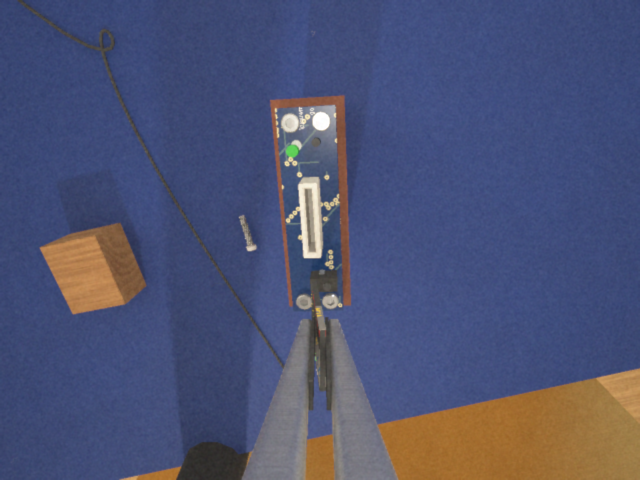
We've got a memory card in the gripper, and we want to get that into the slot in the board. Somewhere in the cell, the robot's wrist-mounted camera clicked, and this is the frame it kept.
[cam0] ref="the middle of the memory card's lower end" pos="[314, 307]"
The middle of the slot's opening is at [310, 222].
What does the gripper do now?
Swing the memory card's rear end 9 degrees to the left, pivoting on its leading end. Roll it 3 degrees anticlockwise, as seen from its rear end. Move the memory card 7.7 mm to the left and 33.8 mm nearer to the camera. Then guide it straight in.
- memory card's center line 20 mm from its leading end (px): [318, 338]
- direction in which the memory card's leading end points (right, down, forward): [-0.10, -0.36, 0.93]
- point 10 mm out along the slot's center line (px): [307, 230]
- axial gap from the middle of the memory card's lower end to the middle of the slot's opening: 2.0 mm
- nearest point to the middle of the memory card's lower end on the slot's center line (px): [309, 223]
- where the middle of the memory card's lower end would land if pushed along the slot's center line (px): [314, 305]
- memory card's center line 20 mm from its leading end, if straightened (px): [309, 336]
